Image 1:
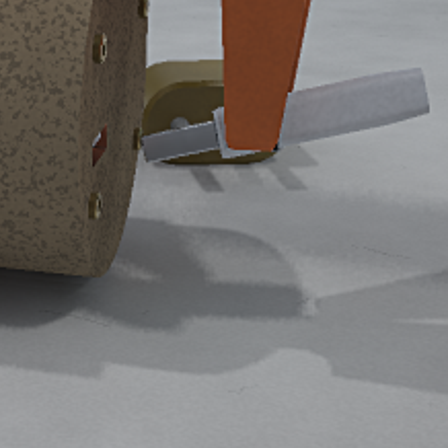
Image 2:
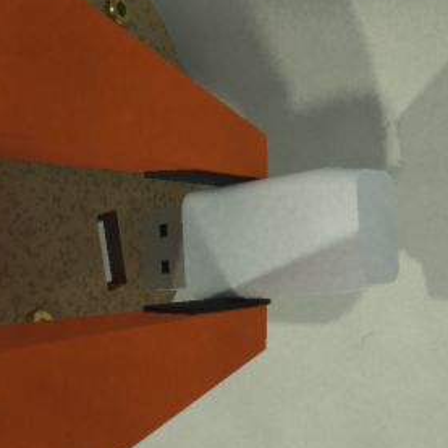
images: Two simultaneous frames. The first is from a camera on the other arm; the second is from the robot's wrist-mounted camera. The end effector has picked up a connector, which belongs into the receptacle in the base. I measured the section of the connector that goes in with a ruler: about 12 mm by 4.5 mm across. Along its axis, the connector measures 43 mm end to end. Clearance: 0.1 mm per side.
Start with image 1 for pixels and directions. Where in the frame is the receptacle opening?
[99, 145]

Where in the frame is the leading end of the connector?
[145, 149]

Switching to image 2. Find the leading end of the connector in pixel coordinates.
[153, 251]

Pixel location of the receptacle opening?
[112, 250]

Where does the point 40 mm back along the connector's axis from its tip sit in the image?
[358, 228]

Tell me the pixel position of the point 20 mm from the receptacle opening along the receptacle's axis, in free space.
[220, 251]

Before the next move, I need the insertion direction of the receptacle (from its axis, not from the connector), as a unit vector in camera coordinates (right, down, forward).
[-0.89, 0.00, 0.45]

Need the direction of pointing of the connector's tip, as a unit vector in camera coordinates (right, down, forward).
[-0.73, 0.08, 0.68]

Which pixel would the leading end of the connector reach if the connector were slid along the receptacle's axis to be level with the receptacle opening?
[112, 250]

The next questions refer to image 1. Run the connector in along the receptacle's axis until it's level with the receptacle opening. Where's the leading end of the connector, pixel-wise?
[99, 146]

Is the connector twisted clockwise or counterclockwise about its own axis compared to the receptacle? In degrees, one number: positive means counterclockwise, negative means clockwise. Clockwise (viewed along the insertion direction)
-13.2

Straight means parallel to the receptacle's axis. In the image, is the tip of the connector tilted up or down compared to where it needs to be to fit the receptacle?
down

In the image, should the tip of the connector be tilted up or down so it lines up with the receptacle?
up

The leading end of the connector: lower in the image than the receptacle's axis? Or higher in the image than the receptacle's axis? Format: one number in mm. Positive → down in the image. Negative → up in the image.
0.1

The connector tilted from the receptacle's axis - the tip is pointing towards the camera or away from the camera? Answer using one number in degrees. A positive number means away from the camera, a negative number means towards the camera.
-3.6

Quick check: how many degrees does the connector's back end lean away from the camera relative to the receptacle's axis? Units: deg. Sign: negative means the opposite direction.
3.6
